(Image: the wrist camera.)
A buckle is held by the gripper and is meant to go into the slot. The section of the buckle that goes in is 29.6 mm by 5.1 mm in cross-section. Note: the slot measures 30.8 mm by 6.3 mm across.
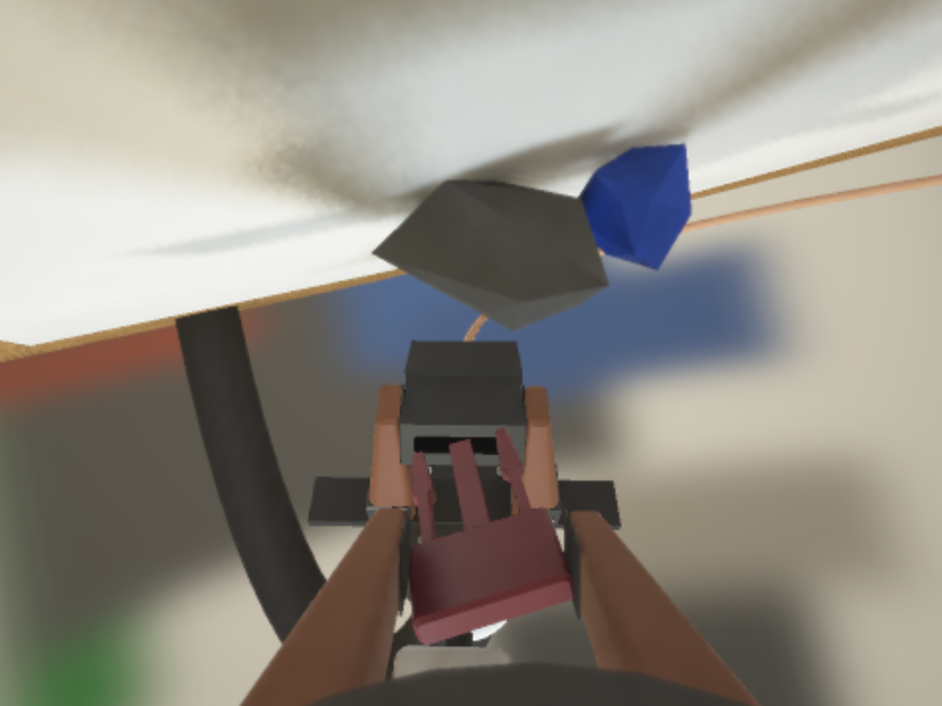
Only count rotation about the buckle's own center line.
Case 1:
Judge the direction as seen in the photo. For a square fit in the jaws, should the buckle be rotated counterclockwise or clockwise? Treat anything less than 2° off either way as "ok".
clockwise
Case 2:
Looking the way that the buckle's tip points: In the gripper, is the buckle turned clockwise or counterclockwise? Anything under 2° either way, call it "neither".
counterclockwise
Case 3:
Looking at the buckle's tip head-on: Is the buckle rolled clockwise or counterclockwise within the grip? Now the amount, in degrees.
clockwise, 13°
